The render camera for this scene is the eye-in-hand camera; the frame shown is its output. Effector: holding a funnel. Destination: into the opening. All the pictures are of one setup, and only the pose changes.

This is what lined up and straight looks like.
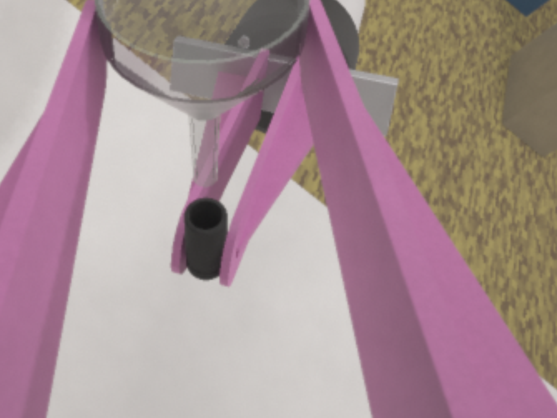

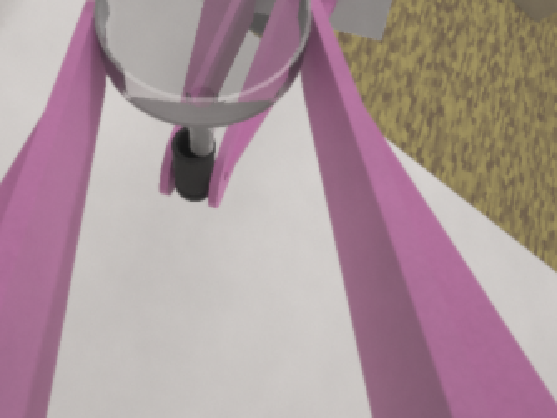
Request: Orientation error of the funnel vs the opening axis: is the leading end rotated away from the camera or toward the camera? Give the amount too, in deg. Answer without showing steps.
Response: Away, 3°
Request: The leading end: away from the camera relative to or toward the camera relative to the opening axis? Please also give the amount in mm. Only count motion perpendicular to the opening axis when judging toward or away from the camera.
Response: Toward, 0.9 mm
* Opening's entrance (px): (193, 143)

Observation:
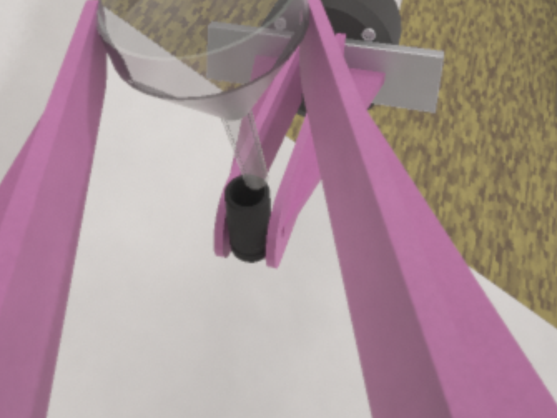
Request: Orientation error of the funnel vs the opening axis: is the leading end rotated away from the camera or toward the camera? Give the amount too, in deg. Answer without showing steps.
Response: Toward, 2°
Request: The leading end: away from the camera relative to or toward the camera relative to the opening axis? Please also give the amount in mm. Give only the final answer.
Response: Away, 0.1 mm
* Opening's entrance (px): (247, 191)

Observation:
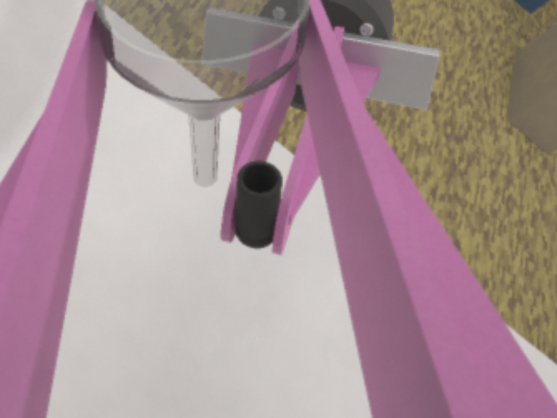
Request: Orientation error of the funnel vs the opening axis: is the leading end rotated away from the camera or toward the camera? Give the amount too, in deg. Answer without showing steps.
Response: 0°
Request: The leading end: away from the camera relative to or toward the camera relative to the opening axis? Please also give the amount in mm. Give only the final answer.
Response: Toward, 1.3 mm
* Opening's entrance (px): (259, 178)

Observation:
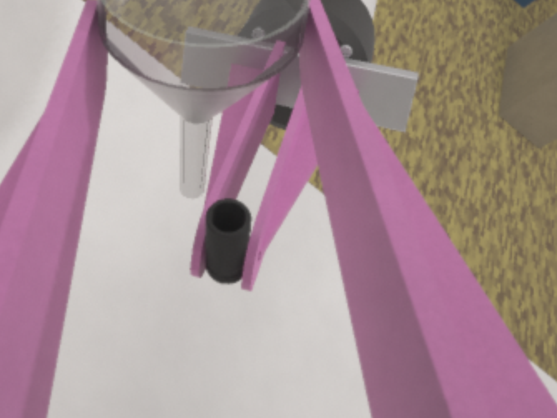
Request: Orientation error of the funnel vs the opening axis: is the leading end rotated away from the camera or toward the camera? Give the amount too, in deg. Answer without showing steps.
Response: Toward, 6°
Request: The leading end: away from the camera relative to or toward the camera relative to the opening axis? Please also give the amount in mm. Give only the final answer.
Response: Away, 1.8 mm
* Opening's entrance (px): (228, 216)

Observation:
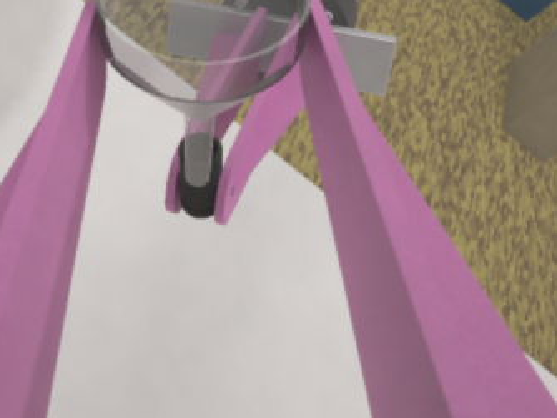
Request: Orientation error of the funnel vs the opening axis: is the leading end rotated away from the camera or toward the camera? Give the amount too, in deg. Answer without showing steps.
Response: Away, 1°
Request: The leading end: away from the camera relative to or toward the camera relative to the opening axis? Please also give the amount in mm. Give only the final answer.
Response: Toward, 9.3 mm
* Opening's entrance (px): (200, 147)

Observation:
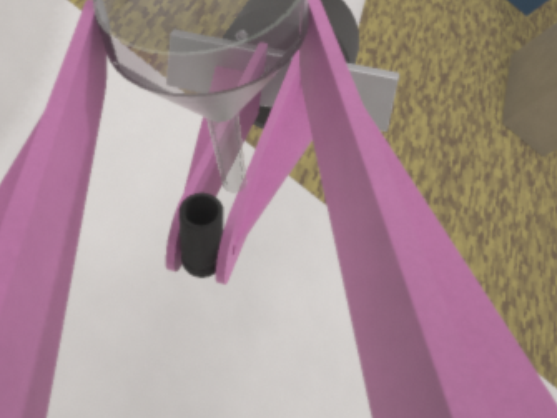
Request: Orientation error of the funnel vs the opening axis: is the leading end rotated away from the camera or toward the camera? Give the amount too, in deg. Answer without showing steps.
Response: Toward, 3°
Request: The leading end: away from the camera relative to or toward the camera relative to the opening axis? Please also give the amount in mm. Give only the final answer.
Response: Away, 0.3 mm
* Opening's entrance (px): (201, 210)

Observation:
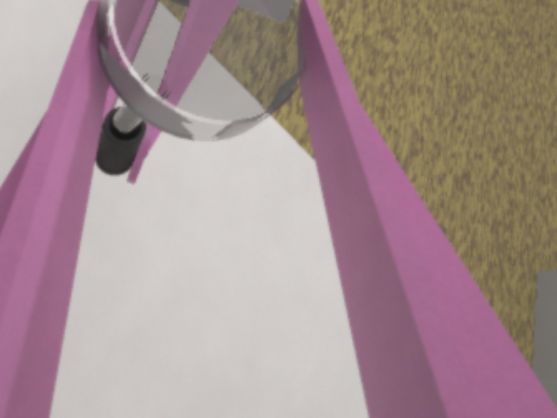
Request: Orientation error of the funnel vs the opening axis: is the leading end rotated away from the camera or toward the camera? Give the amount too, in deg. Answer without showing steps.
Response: Away, 2°
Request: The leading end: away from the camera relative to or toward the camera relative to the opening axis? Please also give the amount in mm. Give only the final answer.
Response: Toward, 1.9 mm
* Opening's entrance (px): (125, 125)
